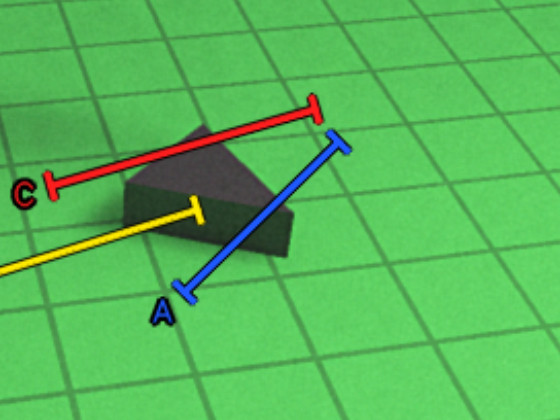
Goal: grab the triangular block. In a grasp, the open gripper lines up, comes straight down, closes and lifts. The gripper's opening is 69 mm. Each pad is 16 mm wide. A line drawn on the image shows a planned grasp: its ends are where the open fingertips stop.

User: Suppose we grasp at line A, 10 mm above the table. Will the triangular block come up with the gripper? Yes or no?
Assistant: Yes
